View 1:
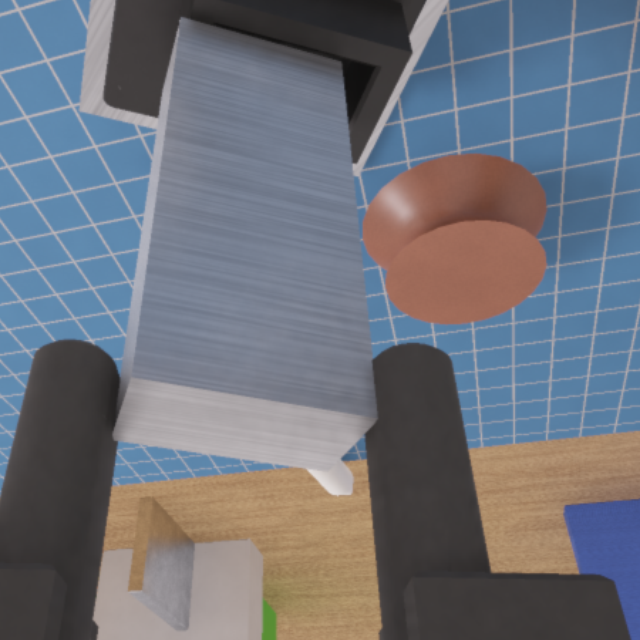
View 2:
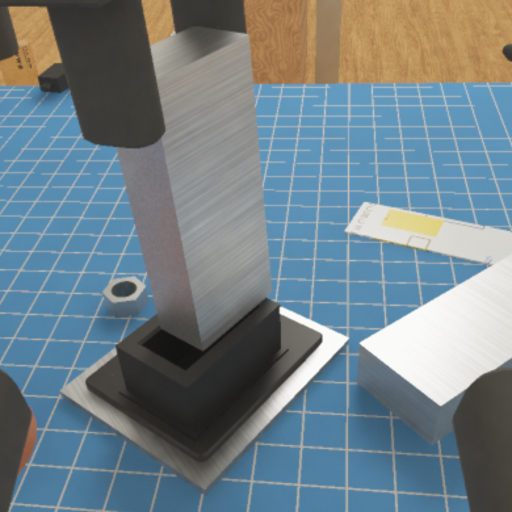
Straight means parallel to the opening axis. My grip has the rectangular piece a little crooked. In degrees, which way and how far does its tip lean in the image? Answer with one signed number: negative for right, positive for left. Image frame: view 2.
-3°
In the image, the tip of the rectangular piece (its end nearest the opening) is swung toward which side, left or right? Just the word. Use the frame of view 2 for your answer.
right
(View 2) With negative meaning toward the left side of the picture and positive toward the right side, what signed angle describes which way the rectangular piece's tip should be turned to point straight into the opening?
-3°
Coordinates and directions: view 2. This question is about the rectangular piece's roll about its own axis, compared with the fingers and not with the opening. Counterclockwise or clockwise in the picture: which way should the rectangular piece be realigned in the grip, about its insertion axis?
counterclockwise
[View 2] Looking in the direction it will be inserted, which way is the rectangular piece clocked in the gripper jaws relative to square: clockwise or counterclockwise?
Clockwise
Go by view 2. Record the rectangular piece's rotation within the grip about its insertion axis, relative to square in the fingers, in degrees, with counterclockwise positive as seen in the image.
-17°
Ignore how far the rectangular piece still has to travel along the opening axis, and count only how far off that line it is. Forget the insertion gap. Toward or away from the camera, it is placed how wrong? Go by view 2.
Too far away from the camera
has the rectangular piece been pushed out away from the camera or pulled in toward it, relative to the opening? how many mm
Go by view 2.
pushed out away from the camera, 5 mm
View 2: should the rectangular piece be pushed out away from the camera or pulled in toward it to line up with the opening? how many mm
pulled in toward the camera, 5 mm
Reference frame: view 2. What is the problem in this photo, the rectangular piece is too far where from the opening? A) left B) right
B
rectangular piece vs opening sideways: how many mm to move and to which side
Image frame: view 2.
7 mm, left
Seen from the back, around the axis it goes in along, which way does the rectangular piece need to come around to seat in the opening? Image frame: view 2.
Counterclockwise
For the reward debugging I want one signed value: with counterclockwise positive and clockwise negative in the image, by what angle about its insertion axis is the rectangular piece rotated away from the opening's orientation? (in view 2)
-2°
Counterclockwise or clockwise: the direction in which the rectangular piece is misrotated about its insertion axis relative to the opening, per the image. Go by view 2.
clockwise
